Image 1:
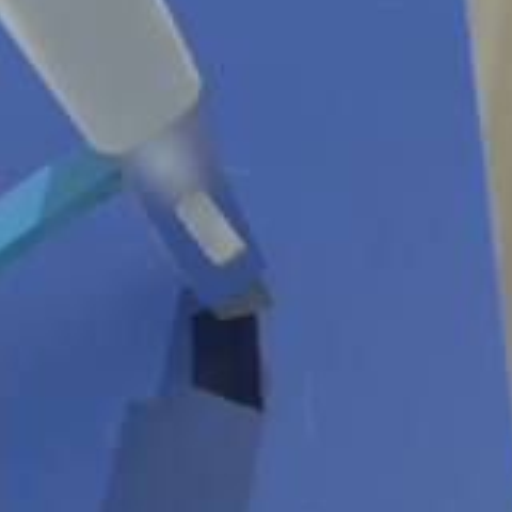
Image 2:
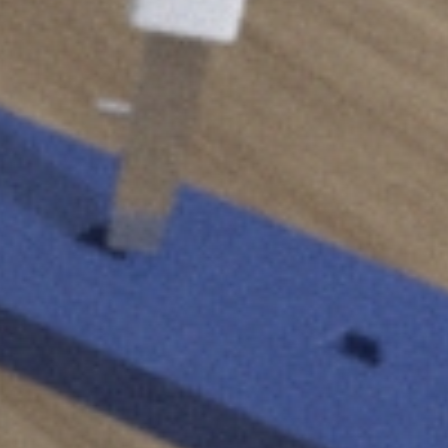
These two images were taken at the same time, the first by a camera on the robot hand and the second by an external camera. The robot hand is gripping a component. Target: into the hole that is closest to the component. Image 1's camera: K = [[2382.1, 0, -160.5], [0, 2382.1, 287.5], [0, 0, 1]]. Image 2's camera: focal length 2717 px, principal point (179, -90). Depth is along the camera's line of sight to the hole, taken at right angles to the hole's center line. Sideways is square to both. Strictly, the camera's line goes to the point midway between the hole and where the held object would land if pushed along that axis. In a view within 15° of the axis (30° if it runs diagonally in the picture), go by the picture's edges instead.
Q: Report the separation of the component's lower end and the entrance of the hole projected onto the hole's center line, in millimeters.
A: 1

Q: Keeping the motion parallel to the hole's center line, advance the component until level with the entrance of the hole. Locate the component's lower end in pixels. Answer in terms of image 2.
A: (132, 250)

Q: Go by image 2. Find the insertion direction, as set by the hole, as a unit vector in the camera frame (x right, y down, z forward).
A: [-0.03, 0.78, 0.63]

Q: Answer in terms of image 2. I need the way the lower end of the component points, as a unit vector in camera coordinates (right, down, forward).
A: [-0.20, 0.92, 0.35]

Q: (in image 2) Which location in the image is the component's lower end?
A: (132, 245)

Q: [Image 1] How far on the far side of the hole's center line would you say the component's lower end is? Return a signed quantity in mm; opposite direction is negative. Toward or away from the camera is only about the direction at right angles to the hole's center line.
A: 3

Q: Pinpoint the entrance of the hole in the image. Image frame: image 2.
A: (105, 239)

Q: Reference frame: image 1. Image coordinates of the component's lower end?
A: (224, 282)

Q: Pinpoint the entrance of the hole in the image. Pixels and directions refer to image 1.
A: (226, 348)

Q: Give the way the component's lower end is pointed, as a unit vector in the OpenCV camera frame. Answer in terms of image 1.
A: [0.35, 0.38, 0.85]

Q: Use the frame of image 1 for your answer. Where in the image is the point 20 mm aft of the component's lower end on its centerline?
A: (138, 126)

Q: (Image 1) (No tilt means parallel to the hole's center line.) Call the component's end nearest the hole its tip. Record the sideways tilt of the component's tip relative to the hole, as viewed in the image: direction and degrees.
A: Right, 19°

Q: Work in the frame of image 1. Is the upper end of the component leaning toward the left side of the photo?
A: Yes

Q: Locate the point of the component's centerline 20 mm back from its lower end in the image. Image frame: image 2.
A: (164, 98)

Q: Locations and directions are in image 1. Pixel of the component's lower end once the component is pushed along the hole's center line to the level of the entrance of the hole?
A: (222, 288)

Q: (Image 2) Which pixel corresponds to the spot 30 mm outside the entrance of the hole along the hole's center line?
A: (108, 56)

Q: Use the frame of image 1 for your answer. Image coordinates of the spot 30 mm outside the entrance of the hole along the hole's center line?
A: (325, 93)

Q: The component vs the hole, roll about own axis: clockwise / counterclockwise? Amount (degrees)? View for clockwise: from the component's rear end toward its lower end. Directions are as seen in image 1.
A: 29 deg counterclockwise

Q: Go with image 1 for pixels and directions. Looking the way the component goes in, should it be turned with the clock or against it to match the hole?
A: With it

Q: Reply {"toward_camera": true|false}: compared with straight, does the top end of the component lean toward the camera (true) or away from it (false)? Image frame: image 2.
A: {"toward_camera": false}

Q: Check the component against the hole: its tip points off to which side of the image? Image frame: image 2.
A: Left

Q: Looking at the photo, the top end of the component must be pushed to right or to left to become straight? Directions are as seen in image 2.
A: left
